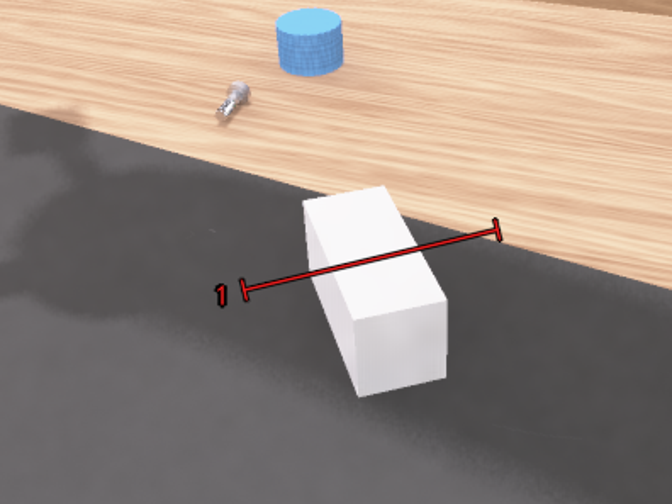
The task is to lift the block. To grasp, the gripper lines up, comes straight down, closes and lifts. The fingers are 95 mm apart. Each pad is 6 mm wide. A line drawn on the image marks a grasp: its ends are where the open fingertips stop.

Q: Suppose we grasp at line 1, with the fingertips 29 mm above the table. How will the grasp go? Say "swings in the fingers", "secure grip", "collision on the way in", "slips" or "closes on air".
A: secure grip
